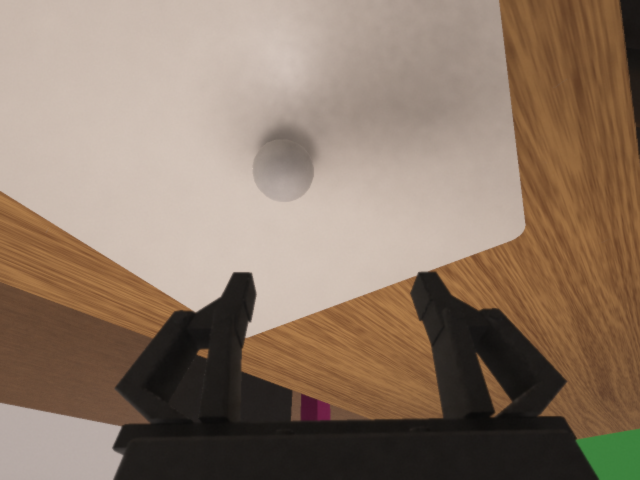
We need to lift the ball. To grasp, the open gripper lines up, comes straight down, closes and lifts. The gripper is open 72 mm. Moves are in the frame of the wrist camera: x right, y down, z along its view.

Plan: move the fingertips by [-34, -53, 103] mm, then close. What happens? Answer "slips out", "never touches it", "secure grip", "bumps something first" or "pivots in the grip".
slips out
